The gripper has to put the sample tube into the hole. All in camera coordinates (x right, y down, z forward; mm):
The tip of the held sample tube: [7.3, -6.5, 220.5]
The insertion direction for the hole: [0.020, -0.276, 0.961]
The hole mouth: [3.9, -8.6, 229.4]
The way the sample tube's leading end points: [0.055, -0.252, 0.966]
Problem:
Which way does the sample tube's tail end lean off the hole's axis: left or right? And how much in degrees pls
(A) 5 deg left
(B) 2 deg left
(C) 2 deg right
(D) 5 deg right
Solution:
B

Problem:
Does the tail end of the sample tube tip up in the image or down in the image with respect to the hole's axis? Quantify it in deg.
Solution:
1 deg up

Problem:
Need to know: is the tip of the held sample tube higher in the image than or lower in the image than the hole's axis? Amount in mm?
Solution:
0.4 mm higher

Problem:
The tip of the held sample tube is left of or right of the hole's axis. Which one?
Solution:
Right
